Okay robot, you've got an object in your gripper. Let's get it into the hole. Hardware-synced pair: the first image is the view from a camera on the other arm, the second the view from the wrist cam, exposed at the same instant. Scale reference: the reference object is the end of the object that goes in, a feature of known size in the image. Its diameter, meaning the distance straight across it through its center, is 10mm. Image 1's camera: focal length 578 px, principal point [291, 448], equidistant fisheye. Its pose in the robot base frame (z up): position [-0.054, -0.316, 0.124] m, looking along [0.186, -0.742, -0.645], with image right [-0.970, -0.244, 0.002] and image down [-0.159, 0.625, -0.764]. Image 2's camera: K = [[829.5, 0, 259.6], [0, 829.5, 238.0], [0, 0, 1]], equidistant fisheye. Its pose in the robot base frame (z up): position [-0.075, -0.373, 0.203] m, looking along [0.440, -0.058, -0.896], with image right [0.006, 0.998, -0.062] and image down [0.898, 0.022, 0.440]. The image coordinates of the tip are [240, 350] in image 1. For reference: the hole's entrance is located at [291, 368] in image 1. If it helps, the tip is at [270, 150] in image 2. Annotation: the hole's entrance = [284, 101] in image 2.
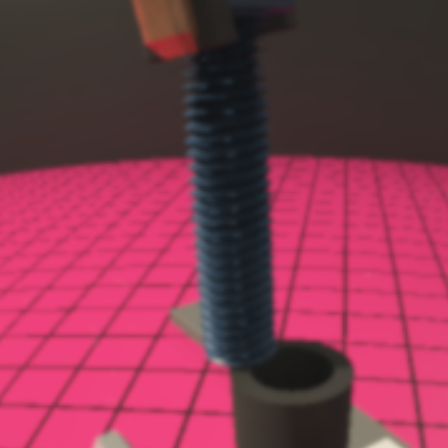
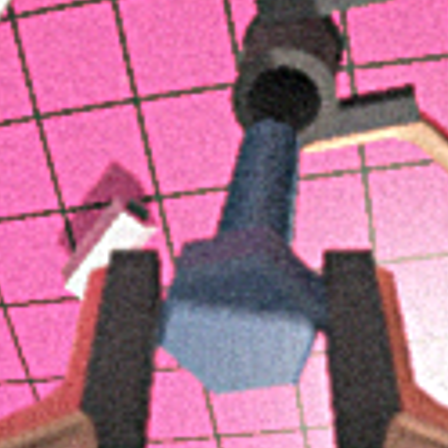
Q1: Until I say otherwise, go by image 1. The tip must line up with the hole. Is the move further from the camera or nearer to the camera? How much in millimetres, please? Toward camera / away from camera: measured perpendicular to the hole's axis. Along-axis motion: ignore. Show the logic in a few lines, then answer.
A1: Image 1: tip at [240, 350], hole at [291, 368]
Image 2: tip at [270, 150], hole at [284, 101]
Let g be the gap along the axis, d the offset away from image 1's camera, and s the offset to the right in image 1
s ≈ -6.7 mm
In image 1 it looks 2.4 mm out along the axis: 0.85 g + 0.52 d + 0.03 s = 2.4
In image 2 it looks -1.0 mm across the axis (right is positive): -0.91 d - 0.42 s = -1.0
Solving: g = 0.5 mm, d = 4.2 mm
Answer: Nearer, 4.2 mm

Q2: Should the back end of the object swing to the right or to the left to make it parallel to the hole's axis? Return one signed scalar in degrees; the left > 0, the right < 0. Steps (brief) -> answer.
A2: Tip at [240, 350]
30 mm back along its center line: [227, 125]
If it were straight, that would be at [230, 125]
The difference has a component of 2.6 px to the left
At about 8.86 px/mm, that's 2.6 / 8.86 = 0.3 mm
Its back end leans asin(0.3 / 30) = 1° that way, so its tip points to the right
Answer: -1

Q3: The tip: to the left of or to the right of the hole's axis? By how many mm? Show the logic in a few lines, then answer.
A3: Tip at [240, 350], hole at [291, 368]
Gap along the axis ≈ 0.5 mm
Pushed straight in, it lands at [240, 353]
Its miss has a component of 50.8 px to the left
Scale that way ≈ 7.57 px/mm
Offset = 50.8 / 7.57 = 6.7 mm
Answer: Left, 6.7 mm
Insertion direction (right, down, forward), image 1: [0.00, 0.77, 0.64]
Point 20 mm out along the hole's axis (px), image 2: [277, 146]
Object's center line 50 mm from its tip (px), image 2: [237, 332]
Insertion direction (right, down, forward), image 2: [0.07, -0.44, 0.89]
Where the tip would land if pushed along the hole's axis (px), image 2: [270, 148]

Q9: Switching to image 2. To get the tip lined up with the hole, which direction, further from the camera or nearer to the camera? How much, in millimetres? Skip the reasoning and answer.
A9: Nearer, 7.9 mm

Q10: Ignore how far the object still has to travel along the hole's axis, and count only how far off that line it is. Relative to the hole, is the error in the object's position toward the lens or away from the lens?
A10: Away from the lens
